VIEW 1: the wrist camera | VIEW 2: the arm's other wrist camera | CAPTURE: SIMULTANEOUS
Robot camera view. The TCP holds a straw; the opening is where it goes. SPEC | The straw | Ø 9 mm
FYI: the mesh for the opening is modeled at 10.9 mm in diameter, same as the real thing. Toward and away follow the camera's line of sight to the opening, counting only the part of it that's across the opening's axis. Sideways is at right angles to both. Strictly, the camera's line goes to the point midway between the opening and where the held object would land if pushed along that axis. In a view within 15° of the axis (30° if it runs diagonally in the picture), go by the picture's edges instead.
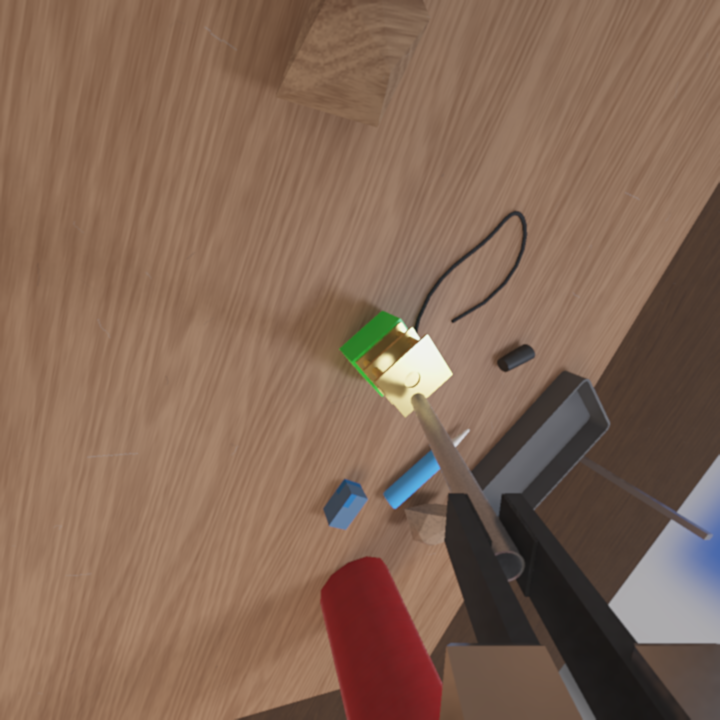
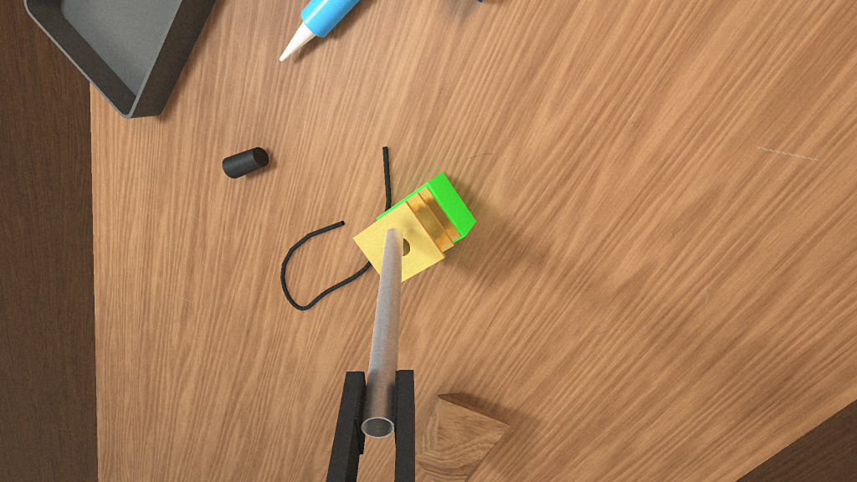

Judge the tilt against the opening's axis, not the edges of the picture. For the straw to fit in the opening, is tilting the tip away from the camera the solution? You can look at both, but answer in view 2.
No
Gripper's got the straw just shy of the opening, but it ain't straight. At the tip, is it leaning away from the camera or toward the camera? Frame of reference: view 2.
Away
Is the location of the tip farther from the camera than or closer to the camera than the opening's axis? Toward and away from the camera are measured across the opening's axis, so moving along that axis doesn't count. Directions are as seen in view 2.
Closer
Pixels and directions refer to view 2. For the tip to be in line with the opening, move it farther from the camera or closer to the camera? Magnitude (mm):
Farther, 6.8 mm
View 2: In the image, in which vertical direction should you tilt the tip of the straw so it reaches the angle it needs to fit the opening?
Down
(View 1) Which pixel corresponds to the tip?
[418, 400]
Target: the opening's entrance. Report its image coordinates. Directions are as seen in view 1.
[412, 379]
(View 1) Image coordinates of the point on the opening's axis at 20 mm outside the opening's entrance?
[432, 395]
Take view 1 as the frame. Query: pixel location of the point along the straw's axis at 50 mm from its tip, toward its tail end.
[441, 445]
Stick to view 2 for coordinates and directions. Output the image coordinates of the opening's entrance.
[400, 246]
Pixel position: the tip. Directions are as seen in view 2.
[394, 235]
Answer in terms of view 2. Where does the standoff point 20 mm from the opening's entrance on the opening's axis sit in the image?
[383, 262]
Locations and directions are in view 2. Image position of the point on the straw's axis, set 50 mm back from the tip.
[388, 300]
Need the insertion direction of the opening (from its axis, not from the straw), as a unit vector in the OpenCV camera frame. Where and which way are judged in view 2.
[0.34, -0.36, 0.87]
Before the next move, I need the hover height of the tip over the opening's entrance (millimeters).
8.0 mm
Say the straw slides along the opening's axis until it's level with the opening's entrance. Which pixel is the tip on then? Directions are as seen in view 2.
[400, 230]
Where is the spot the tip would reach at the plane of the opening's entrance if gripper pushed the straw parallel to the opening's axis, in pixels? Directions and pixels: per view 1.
[410, 393]
